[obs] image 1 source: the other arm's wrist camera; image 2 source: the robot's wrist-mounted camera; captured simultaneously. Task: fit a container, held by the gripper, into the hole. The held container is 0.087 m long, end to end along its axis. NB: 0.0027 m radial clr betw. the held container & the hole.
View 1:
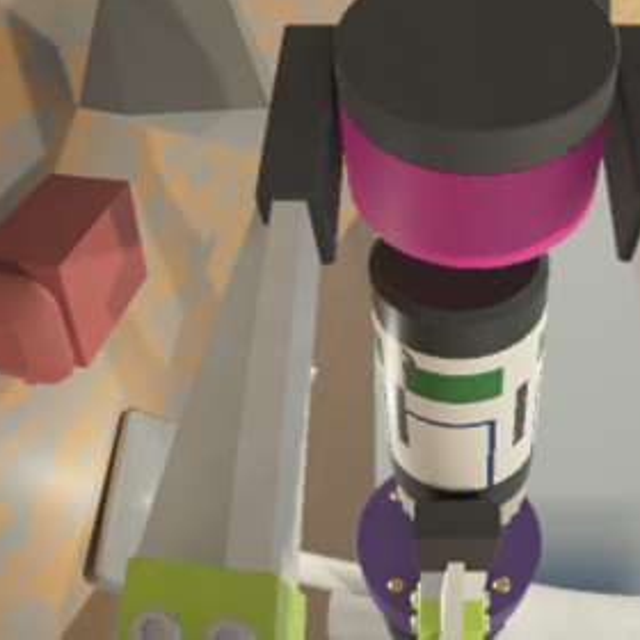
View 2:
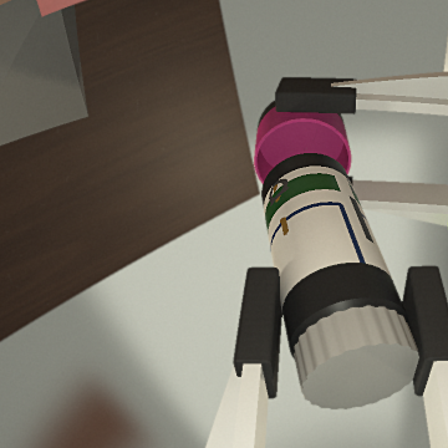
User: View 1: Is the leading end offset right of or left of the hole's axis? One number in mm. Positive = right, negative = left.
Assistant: -2.0
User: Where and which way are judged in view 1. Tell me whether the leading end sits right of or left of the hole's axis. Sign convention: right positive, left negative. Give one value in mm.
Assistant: -2.0
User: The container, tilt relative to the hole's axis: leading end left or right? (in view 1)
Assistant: Left
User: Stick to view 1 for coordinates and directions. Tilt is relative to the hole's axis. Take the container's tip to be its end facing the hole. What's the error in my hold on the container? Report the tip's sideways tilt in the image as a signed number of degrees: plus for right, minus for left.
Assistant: -2°
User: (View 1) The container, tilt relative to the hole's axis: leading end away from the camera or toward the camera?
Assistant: Away
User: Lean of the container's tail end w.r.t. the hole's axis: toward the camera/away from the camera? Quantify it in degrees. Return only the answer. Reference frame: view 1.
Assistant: Toward, 8°
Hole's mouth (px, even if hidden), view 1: (472, 170)
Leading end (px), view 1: (458, 252)
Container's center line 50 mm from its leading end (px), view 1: (460, 405)
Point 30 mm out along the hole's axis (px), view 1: (468, 275)
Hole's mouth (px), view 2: (302, 162)
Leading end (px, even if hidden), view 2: (304, 188)
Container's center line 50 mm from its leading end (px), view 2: (332, 279)
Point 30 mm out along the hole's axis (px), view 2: (305, 203)
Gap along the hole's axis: 22.4 mm
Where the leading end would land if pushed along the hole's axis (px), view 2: (303, 158)
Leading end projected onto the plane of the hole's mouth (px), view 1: (460, 171)
